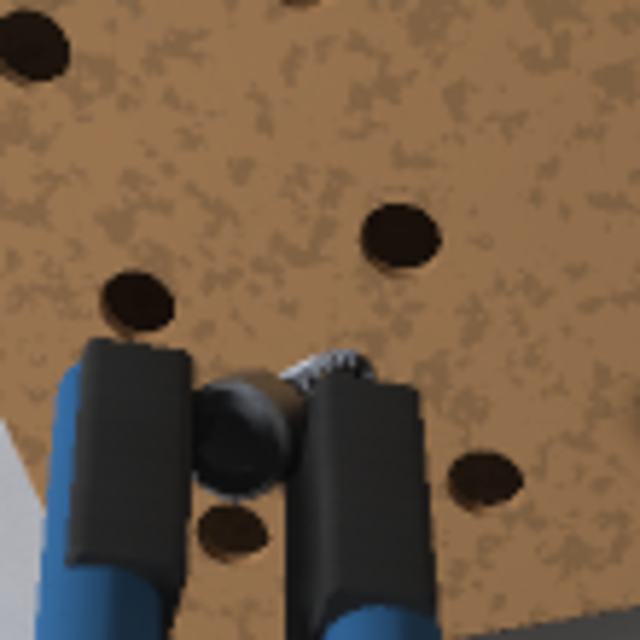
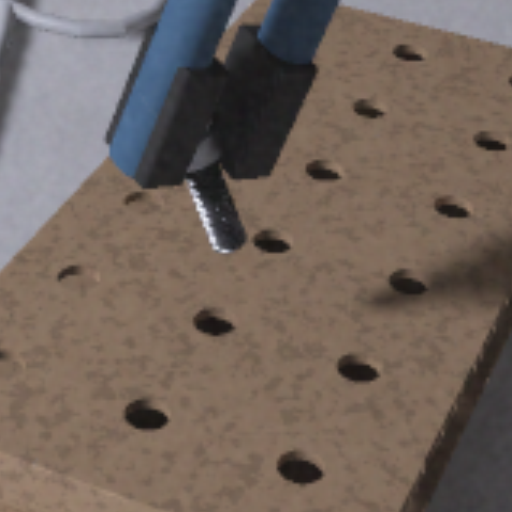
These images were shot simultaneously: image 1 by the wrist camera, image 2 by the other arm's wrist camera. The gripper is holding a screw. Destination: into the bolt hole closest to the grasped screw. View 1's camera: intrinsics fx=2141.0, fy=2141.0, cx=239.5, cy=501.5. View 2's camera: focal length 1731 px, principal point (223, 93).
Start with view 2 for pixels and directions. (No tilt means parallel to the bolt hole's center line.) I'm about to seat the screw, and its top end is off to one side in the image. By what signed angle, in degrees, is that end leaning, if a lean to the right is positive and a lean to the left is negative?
-21°
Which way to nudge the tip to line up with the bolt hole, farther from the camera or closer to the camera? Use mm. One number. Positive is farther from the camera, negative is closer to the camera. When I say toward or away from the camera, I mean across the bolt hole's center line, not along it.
3.8
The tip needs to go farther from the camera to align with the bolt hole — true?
Yes
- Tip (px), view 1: (346, 381)
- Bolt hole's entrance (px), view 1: (400, 241)
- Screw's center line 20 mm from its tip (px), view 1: (245, 434)
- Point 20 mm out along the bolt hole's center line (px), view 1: (366, 345)
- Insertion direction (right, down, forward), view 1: [0.20, -0.53, 0.83]
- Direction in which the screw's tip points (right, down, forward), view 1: [0.42, -0.25, 0.87]
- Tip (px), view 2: (230, 243)
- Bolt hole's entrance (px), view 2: (214, 321)
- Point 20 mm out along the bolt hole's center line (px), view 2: (220, 226)
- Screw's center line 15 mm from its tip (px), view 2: (201, 170)
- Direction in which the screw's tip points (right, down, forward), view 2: [0.30, 0.82, 0.49]
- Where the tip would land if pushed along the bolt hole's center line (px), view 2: (224, 336)
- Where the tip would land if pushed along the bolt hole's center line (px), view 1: (380, 278)
